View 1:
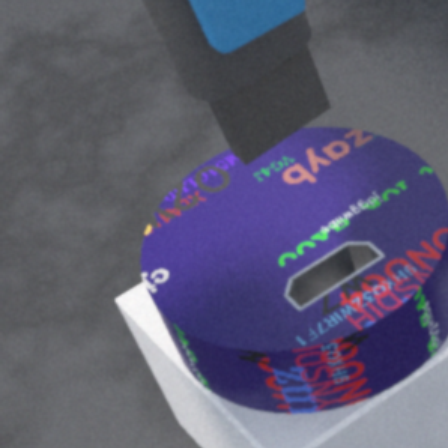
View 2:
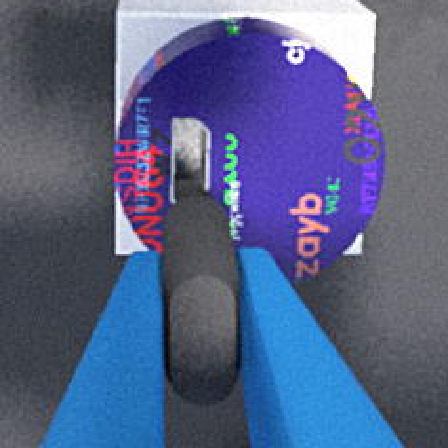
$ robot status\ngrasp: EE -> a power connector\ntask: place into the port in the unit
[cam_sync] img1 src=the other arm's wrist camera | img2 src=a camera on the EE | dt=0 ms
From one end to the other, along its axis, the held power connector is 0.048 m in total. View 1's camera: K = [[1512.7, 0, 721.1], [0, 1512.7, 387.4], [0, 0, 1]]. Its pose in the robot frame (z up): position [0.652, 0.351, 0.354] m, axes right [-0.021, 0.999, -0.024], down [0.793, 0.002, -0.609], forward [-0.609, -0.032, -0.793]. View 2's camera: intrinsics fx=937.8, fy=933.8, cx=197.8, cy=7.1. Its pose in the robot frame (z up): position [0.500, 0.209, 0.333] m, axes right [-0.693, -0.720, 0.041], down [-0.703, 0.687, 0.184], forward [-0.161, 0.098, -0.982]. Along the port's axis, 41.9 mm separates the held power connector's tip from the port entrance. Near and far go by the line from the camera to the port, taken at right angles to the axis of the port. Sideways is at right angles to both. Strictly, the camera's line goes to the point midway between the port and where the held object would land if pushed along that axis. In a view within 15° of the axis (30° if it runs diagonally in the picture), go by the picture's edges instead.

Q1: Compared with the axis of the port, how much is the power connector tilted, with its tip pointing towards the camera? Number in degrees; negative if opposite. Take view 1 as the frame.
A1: -1.7
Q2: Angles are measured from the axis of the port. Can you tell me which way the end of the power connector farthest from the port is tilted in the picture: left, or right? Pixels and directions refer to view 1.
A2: Left
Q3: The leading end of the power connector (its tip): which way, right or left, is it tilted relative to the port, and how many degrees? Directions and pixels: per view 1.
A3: Right, 3.1°
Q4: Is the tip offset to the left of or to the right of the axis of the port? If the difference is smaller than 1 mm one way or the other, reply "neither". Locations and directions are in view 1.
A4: neither
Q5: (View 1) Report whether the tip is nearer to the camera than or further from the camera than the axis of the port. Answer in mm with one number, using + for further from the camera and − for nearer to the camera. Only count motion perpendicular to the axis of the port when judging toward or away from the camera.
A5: -0.9
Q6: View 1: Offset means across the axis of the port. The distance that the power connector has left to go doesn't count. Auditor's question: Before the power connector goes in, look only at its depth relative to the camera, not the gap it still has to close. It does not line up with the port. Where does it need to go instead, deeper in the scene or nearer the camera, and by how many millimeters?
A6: Deeper in the scene, 0.9 mm
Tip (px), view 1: (278, 128)
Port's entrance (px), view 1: (330, 271)
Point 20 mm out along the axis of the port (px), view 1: (308, 205)
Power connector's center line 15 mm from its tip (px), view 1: (253, 69)
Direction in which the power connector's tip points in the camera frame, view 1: [0.06, 0.57, 0.82]
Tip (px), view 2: (193, 228)
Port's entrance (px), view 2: (190, 160)
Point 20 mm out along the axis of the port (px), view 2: (193, 191)
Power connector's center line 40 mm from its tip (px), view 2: (201, 319)
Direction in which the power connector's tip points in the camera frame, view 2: [-0.03, -0.12, 0.99]
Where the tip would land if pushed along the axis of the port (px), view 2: (187, 157)
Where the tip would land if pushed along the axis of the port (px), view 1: (329, 275)
